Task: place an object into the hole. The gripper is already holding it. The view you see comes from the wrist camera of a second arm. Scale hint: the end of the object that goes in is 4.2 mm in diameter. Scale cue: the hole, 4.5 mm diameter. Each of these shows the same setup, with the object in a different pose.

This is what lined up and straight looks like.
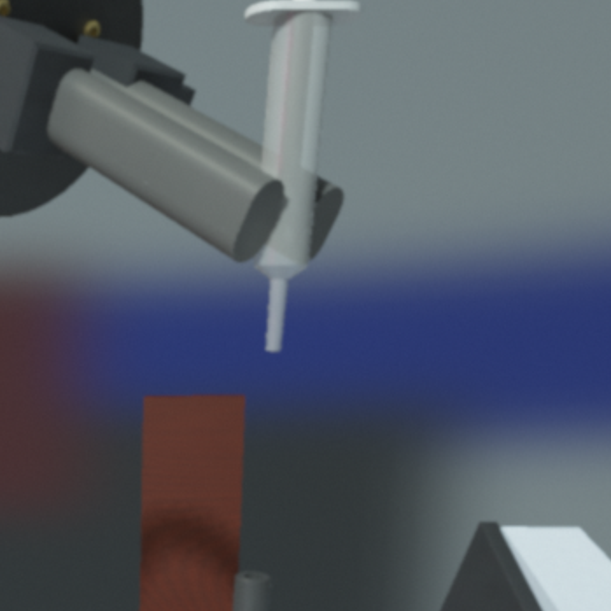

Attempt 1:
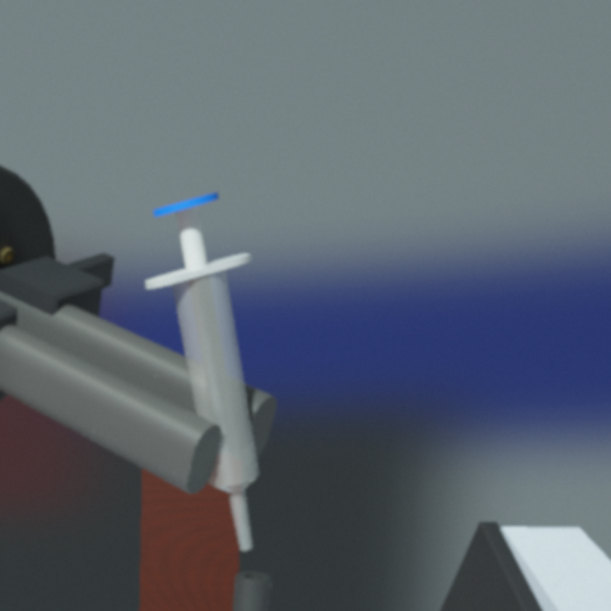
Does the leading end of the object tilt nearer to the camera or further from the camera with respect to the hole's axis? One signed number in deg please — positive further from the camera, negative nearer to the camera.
6
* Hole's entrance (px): [253, 576]
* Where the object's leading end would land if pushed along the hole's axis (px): [244, 573]

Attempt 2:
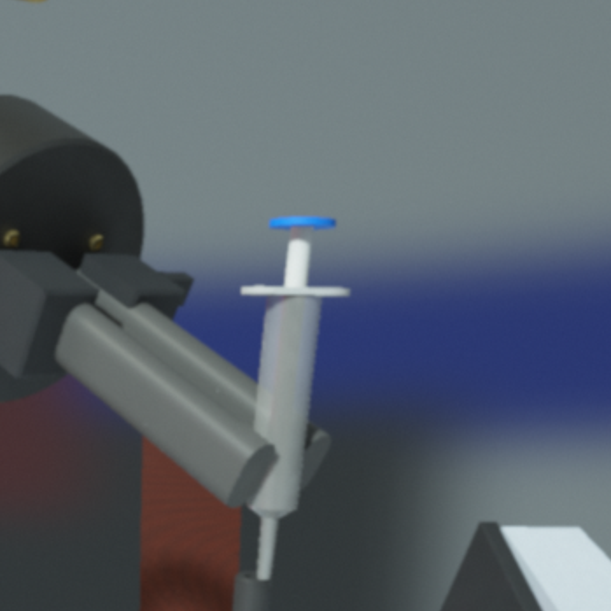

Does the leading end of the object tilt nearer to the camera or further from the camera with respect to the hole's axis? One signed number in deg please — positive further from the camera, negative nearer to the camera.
-1
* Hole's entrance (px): [253, 576]
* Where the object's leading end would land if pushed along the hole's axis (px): [263, 578]

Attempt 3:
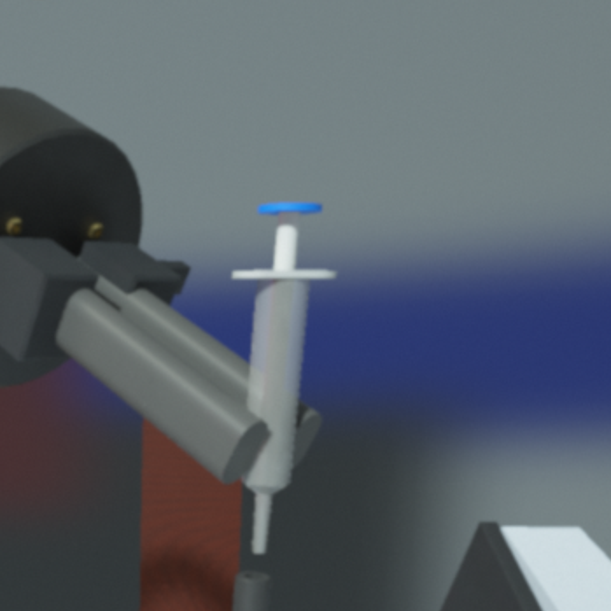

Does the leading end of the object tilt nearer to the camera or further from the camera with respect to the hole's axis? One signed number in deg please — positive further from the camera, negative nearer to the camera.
0
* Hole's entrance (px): [253, 576]
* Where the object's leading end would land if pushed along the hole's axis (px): [257, 566]

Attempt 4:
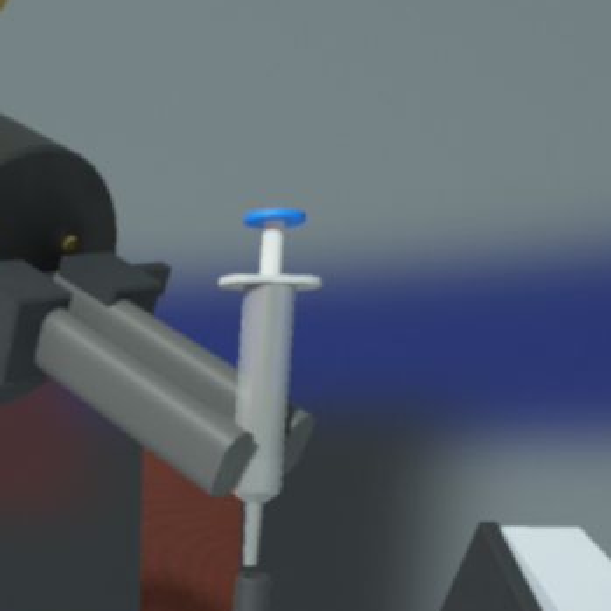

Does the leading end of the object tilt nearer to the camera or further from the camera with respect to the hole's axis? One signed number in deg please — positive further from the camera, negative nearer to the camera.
-8
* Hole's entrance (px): [253, 576]
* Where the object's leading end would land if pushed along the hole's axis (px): [249, 575]

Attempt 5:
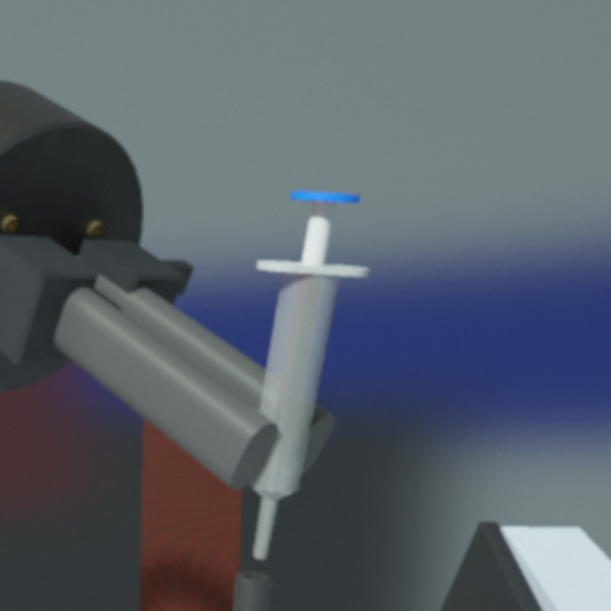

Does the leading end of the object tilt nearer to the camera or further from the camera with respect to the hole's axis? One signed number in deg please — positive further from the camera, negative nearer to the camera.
4
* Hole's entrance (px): [253, 576]
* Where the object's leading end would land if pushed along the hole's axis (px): [257, 577]

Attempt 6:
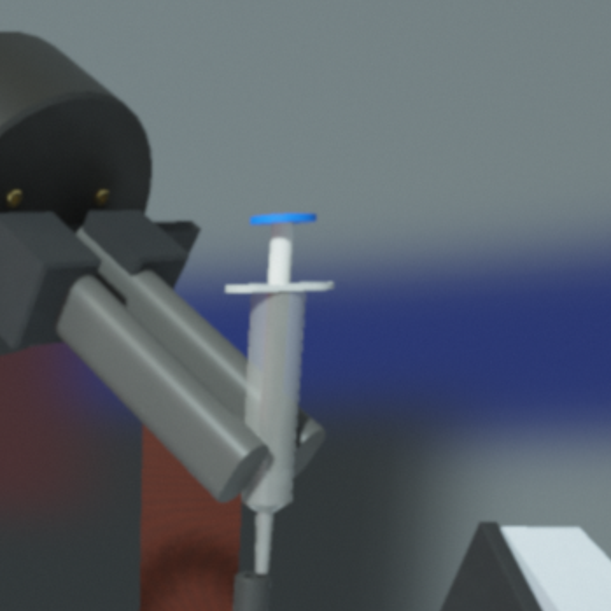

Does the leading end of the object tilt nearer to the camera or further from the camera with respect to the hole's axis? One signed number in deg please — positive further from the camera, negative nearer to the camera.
1
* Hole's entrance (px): [253, 576]
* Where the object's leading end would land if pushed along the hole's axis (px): [261, 576]

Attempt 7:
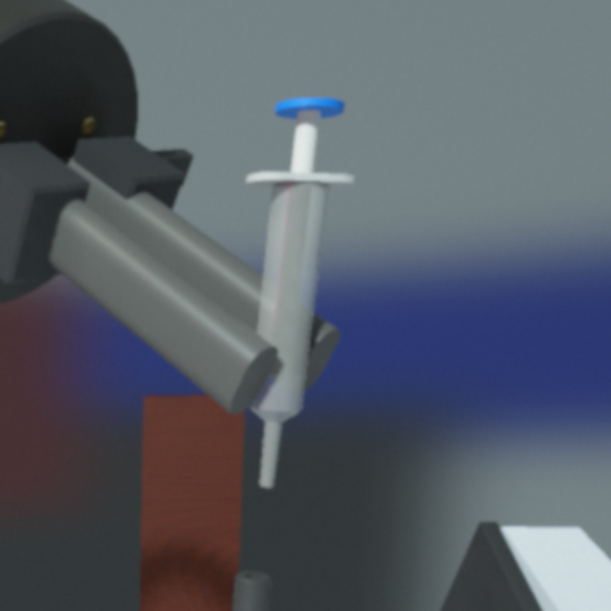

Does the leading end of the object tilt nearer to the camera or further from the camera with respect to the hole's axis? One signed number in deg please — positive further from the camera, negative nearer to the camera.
-2
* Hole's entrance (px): [253, 576]
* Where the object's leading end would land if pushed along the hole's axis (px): [258, 577]
